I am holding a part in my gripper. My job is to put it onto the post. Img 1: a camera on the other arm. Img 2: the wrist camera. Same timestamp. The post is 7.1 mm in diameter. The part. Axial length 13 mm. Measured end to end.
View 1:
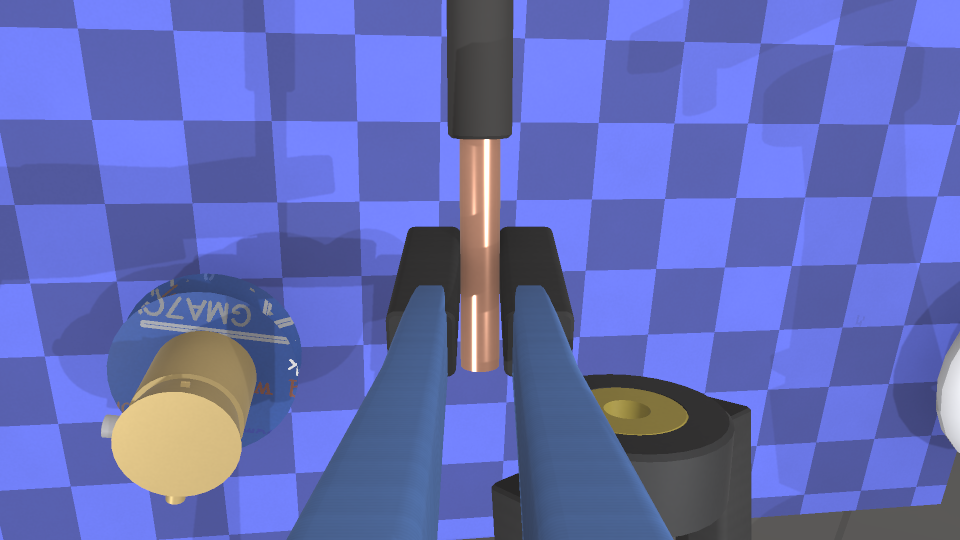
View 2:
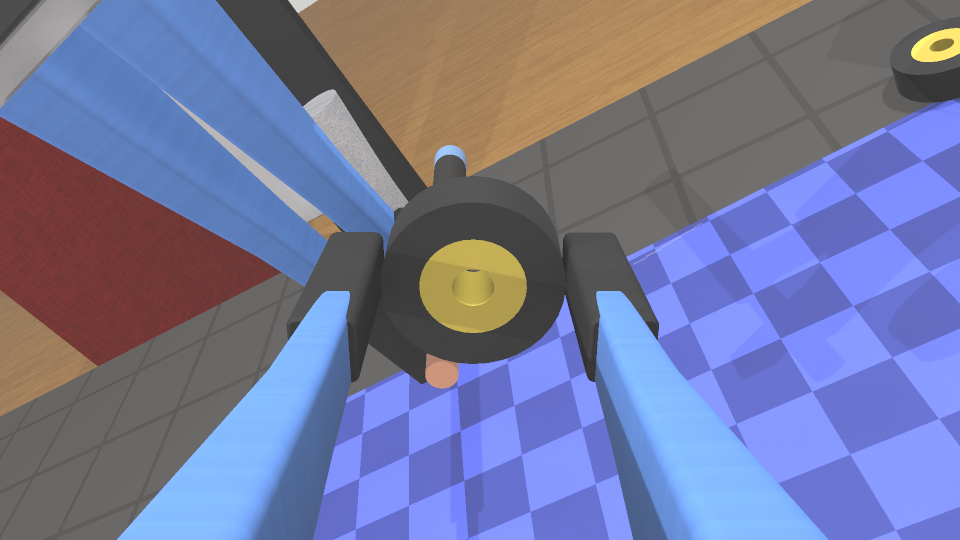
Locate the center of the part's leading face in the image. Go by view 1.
(627, 409)
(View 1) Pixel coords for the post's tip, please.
(479, 364)
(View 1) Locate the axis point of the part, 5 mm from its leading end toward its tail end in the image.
(625, 437)
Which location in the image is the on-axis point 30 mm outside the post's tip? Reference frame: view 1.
(479, 508)
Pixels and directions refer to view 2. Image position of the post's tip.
(441, 375)
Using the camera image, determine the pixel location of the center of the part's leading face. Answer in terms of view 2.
(473, 254)
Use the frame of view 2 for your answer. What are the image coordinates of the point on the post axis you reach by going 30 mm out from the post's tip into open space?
(437, 476)
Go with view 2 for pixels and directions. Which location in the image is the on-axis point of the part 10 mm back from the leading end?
(473, 279)
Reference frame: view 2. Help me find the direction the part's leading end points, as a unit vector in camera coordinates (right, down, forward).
[0.00, -0.48, 0.88]
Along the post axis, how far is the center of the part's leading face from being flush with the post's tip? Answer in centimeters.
0.1 cm
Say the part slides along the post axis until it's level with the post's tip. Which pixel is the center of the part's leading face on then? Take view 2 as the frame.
(473, 253)
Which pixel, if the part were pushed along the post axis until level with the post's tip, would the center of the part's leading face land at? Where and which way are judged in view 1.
(627, 406)
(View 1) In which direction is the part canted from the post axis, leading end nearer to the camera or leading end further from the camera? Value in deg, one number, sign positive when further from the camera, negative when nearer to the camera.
1
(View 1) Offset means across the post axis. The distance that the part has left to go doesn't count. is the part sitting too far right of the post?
yes
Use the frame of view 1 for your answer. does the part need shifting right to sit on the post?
no
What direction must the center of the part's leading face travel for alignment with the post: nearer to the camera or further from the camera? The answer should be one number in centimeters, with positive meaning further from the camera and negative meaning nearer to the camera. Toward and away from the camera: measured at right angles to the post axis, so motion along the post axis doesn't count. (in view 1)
1.6
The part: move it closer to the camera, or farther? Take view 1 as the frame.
Farther
